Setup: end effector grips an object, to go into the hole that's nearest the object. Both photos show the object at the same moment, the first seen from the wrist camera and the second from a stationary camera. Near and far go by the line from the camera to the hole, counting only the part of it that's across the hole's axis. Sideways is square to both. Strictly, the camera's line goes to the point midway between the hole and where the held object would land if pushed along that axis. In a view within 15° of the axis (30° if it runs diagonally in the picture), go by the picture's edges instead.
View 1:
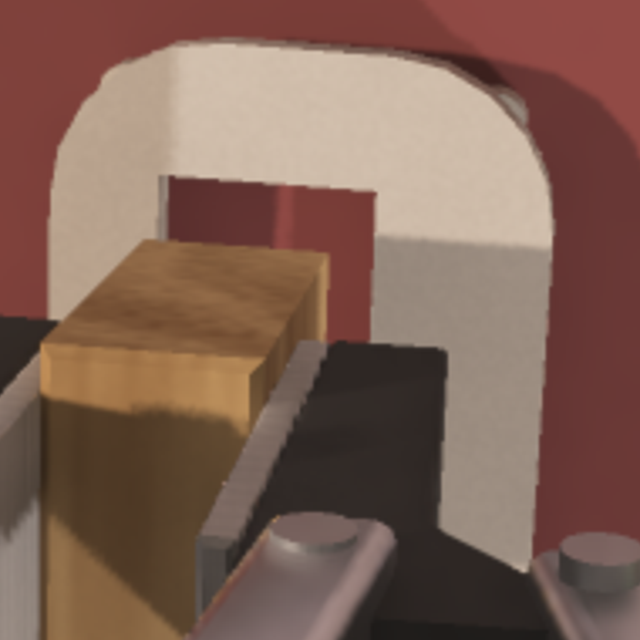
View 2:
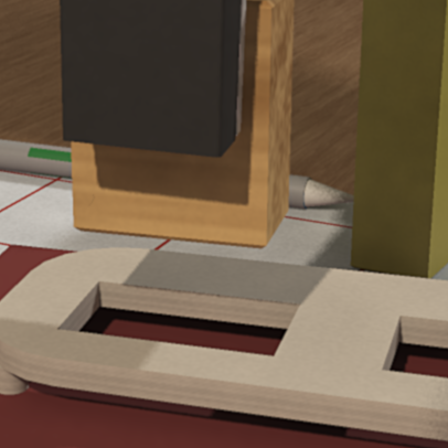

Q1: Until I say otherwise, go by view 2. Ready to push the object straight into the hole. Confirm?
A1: Yes. It's lined up and straight, so slide it straight in.
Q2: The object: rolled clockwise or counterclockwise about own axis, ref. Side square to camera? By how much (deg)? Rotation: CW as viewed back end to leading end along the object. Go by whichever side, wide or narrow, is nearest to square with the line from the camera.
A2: 16° clockwise
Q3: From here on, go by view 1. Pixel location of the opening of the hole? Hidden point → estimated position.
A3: (261, 359)
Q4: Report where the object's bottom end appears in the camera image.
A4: (233, 408)
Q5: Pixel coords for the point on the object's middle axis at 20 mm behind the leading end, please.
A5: (184, 489)
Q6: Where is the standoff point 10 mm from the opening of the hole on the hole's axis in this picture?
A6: (241, 392)
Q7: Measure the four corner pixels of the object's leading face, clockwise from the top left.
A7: (156, 247), (319, 259), (307, 563), (149, 552)
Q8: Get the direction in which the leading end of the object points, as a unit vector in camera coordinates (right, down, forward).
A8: [-0.02, -0.26, 0.96]
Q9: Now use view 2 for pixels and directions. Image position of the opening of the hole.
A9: (180, 316)
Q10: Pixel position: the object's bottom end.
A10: (182, 224)
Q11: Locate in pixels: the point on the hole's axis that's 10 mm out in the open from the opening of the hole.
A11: (181, 250)
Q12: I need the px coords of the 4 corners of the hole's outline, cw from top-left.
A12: (98, 281), (300, 304), (273, 356), (57, 329)
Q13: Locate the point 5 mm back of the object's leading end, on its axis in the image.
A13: (182, 189)
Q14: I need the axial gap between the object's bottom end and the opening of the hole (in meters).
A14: 0.014
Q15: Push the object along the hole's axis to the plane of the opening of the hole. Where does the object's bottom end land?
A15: (181, 316)
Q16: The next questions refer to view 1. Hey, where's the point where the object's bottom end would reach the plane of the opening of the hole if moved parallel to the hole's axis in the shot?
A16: (261, 361)
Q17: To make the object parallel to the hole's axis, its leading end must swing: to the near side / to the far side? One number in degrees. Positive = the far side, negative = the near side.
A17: 0
